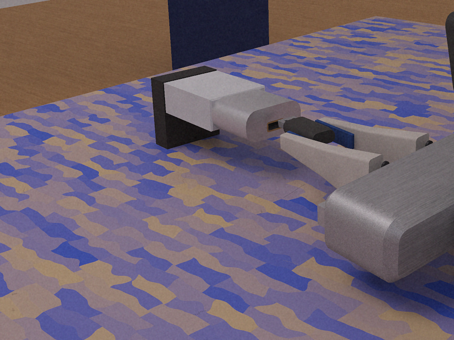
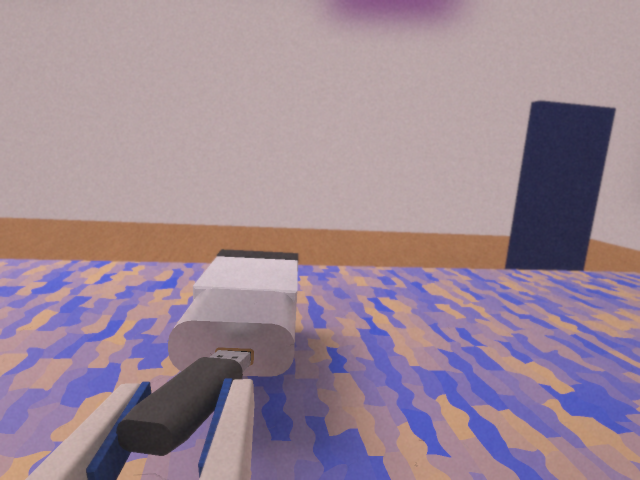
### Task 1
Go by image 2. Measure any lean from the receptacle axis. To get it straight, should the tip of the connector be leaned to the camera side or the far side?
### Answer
Lean it 2° to the camera side.
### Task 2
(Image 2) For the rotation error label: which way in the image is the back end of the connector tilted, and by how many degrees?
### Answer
Left, 16°
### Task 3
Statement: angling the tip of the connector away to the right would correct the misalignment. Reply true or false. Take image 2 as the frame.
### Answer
false
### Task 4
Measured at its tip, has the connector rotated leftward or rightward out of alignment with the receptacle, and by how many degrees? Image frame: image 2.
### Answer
Rightward, 16°
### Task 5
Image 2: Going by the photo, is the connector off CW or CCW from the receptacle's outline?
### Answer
It's off 4° CCW.
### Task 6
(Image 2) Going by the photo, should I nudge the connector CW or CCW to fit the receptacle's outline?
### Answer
Nudge it 4° CW.
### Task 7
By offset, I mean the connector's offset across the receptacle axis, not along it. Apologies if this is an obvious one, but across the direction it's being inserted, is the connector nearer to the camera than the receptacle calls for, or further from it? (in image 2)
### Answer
nearer
